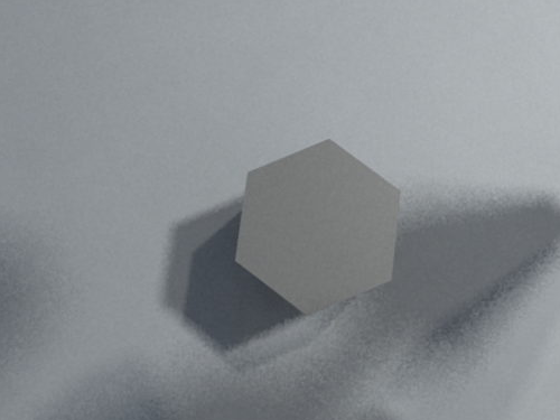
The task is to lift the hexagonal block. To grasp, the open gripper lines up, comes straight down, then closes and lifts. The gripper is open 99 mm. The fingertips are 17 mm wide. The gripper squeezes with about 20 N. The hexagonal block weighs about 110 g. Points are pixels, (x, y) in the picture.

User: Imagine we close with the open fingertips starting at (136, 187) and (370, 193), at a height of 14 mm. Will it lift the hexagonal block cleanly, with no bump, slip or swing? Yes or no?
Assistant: No
